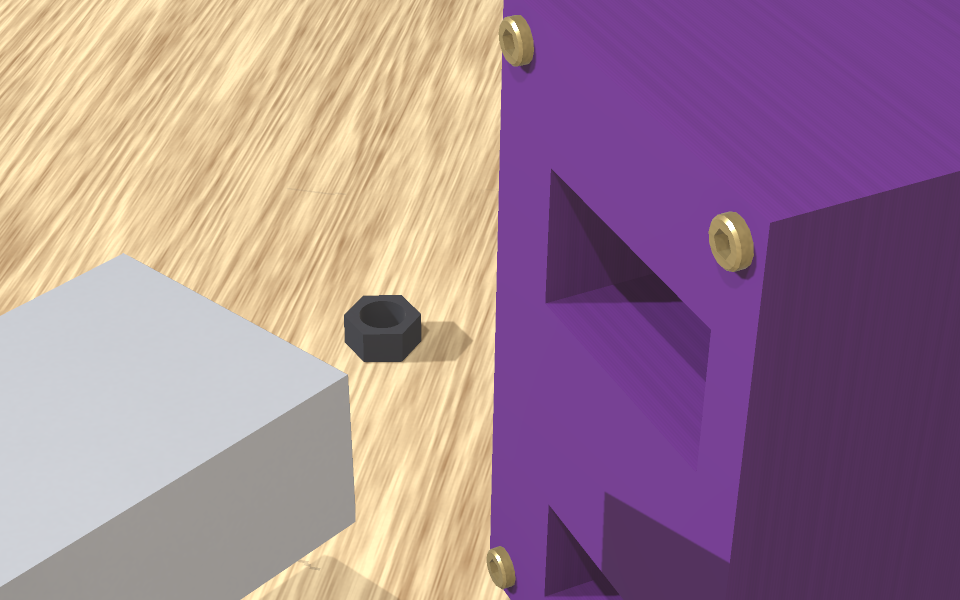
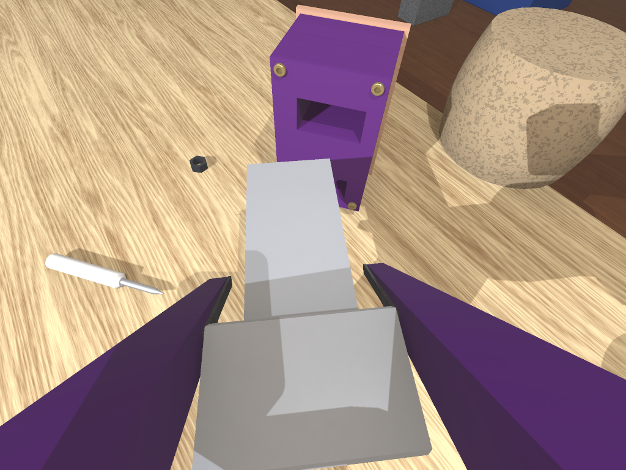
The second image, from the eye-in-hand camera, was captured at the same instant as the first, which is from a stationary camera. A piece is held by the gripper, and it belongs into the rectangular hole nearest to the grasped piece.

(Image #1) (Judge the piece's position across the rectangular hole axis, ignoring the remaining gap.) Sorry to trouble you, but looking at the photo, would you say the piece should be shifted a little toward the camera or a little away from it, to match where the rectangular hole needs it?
toward
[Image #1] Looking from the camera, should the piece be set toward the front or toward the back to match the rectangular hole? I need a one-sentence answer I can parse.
It should be set toward the front.
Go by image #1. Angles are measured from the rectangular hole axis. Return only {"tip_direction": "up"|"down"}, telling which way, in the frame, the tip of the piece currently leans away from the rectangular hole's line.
{"tip_direction": "up"}
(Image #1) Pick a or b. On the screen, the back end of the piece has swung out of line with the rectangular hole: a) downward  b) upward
a
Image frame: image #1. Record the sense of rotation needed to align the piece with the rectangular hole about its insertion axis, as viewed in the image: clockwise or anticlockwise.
clockwise
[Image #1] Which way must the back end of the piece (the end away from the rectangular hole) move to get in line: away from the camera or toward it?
Away from the camera
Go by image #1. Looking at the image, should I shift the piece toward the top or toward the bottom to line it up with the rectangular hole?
Shift it toward the bottom of the image.
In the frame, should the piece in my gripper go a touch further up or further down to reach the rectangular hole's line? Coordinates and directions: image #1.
down
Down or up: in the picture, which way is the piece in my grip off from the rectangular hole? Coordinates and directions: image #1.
up
